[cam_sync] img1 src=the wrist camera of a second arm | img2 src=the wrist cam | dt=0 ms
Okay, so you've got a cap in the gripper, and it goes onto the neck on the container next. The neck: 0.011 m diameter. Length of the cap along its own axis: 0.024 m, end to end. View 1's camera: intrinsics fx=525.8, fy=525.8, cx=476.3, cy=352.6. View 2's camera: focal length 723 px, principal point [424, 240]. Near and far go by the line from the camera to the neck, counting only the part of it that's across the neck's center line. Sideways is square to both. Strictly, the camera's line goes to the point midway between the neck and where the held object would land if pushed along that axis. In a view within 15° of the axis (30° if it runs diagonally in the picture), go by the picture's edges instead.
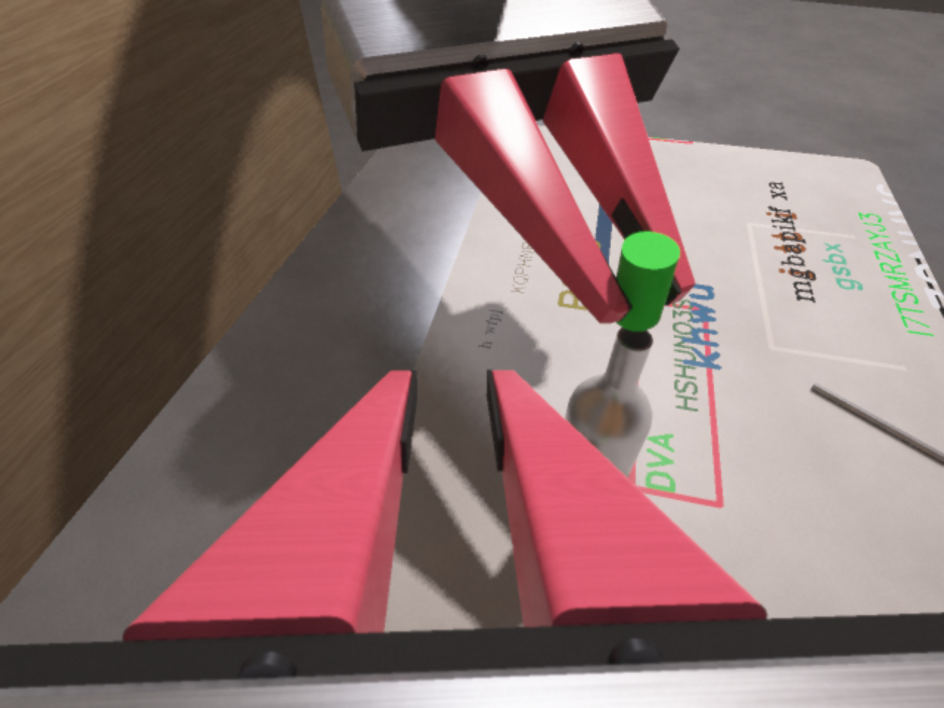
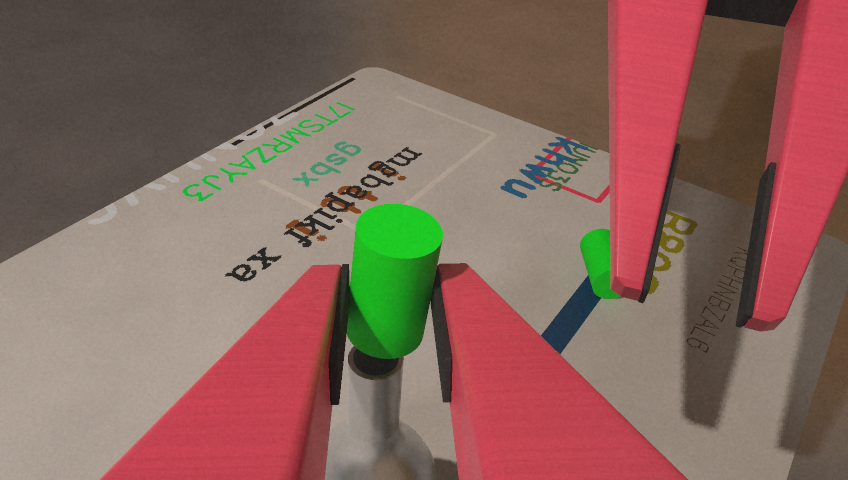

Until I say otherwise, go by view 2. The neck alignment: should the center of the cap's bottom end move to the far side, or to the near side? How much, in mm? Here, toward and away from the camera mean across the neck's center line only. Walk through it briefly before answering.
View 2: leading end at [384, 330], neck at [375, 357]
View 1: leading end at [635, 313], neck at [635, 337]
Let g be the gap along the axis, d the offset away from view 2's camera, and s the offset to the right in view 2
s ≈ 1.4 mm
In view 2 it looks 5.1 mm out along the axis: 0.67 g + 0.75 d - 0.01 s = 5.1
In view 1 it looks 6.7 mm out along the axis: 0.7 g - 0.49 d - 0.52 s = 6.7
Solving: g = 9.5 mm, d = -1.6 mm
Answer: Far side, 1.6 mm
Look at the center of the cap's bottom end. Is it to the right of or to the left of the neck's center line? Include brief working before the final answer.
Leading end at [384, 330], neck at [375, 357]
Gap along the axis ≈ 9.5 mm
Pushed straight on, it lands at [383, 364]
Its miss has a component of 7.5 px right
Scale that way ≈ 5.14 px/mm
Offset = 7.5 / 5.14 = 1.5 mm
Answer: Right
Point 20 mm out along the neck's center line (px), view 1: [651, 289]
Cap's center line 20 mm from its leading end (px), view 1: [647, 261]
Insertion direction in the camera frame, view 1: [0.00, 0.64, 0.76]
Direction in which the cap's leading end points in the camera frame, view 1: [0.07, 0.62, 0.78]
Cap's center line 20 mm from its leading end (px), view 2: [396, 248]
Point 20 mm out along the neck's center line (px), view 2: [378, 282]
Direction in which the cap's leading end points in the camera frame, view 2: [-0.14, 0.77, 0.62]
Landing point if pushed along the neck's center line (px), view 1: [628, 335]
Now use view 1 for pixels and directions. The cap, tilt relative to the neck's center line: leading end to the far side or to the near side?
Far side
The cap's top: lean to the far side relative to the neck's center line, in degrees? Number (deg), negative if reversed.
-3
